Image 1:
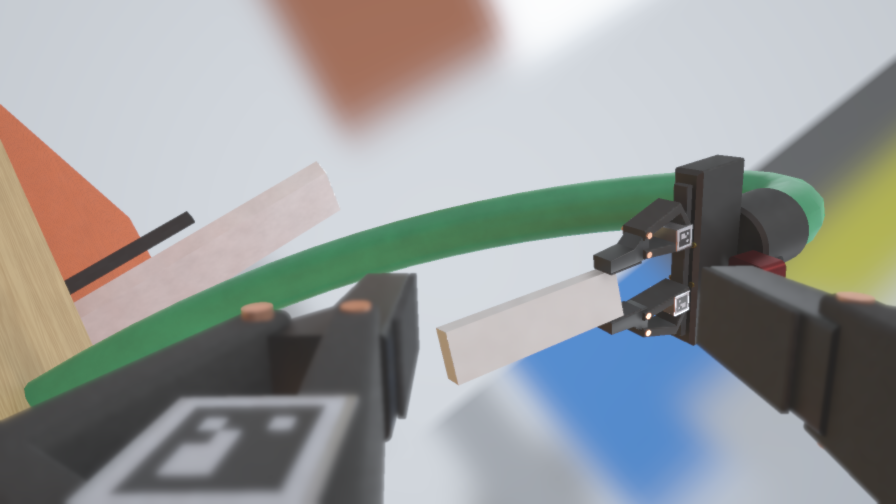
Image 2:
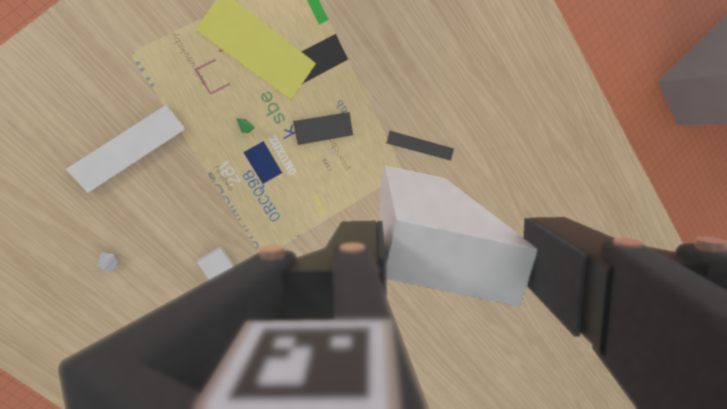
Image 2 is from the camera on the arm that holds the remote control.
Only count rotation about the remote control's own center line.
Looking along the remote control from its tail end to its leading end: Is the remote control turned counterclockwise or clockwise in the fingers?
clockwise
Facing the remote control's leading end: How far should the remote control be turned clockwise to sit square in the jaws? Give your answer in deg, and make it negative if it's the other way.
13
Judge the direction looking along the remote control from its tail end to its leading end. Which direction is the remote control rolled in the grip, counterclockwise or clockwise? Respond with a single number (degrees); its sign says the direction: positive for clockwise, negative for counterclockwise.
13
